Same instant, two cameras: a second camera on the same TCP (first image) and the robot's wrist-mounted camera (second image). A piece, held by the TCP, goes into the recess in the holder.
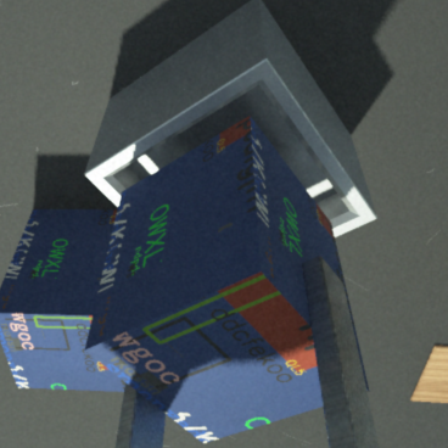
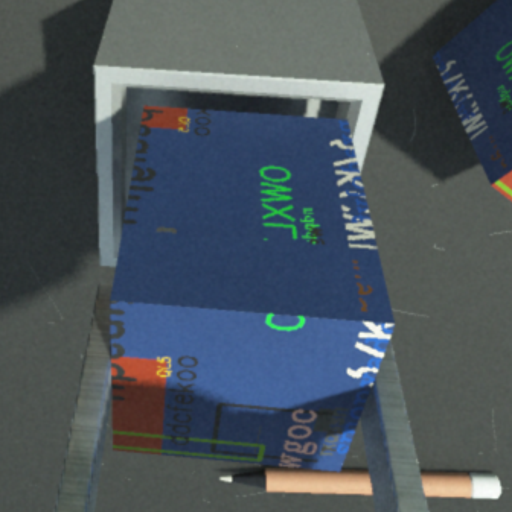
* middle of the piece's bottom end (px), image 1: x=226, y=207
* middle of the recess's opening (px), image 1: x=231, y=196
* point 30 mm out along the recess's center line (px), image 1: x=232, y=274
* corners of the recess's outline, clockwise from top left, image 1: x=111, y=178, x=259, y=88, x=351, y=214, x=210, y=279
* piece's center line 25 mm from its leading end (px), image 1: x=227, y=271
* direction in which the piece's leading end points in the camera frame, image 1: [0.09, -0.63, 0.78]
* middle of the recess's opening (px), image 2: x=224, y=187
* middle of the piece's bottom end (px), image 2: x=235, y=190
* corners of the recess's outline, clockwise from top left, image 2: x=119, y=90, x=351, y=106, x=312, y=268, x=120, y=253
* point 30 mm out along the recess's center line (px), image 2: x=223, y=284
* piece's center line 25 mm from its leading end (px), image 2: x=235, y=270
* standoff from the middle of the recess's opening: 2.0 mm
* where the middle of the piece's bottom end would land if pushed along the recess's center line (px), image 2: x=235, y=184
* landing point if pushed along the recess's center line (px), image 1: x=226, y=202

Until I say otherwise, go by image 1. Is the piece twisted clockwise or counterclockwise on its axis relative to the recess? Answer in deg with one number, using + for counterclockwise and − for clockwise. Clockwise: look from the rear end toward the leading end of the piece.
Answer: 0

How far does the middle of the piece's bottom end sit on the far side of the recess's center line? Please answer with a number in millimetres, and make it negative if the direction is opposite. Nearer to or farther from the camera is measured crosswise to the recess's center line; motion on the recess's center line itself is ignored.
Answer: 2.1

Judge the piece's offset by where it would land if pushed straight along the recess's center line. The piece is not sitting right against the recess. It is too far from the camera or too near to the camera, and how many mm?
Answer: Too far from the camera, by 2.1 mm.

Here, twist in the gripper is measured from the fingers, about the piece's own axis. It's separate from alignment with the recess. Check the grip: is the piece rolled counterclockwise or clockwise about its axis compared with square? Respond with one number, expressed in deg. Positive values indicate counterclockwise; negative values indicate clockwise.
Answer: 0

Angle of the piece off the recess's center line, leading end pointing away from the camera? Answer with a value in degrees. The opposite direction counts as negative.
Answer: 0

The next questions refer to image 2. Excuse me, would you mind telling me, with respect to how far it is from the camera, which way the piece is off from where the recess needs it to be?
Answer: Too near the camera

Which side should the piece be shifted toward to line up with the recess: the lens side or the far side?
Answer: the far side
